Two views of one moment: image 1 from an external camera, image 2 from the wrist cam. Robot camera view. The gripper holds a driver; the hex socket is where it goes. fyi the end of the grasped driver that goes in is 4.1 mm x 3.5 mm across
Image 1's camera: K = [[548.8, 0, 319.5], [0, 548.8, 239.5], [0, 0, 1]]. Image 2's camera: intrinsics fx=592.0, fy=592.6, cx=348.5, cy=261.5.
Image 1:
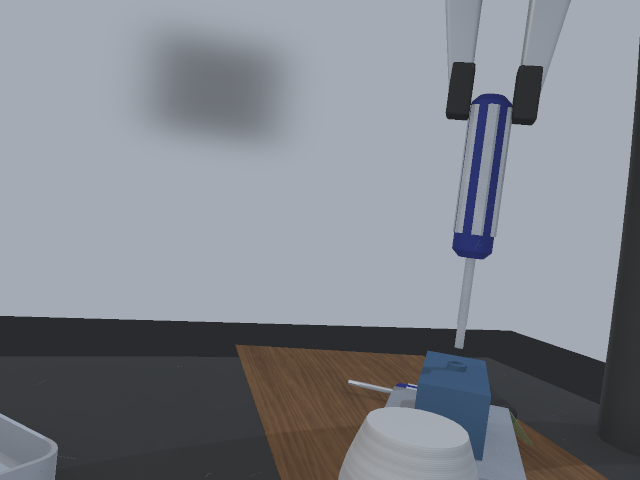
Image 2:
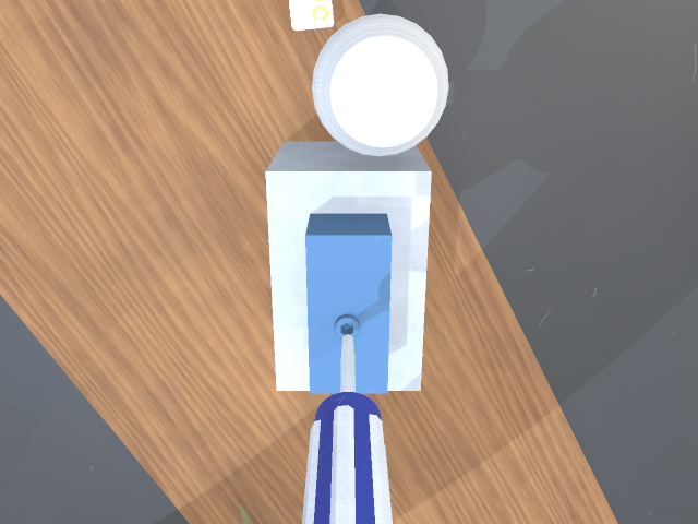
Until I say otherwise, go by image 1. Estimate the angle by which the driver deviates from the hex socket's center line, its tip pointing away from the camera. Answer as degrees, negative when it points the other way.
0
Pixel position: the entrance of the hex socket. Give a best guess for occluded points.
(457, 363)
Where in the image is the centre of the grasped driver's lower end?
(458, 347)
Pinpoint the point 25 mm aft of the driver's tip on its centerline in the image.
(466, 290)
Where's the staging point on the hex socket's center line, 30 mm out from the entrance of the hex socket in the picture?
(466, 294)
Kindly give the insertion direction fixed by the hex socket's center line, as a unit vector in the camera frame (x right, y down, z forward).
[-0.12, 0.99, 0.05]
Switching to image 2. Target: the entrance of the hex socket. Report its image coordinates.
(347, 329)
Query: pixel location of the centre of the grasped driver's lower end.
(347, 339)
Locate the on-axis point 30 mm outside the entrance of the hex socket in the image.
(346, 378)
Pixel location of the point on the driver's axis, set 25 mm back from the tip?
(348, 382)
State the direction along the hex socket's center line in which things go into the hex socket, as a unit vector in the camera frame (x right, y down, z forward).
[0.00, -0.35, 0.94]
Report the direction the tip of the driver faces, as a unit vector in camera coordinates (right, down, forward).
[0.00, -0.35, 0.94]
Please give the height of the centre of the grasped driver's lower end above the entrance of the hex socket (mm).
6.6
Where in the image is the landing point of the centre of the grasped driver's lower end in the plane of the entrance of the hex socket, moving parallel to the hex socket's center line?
(347, 329)
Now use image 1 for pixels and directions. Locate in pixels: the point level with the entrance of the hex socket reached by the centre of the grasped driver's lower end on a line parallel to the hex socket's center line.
(456, 362)
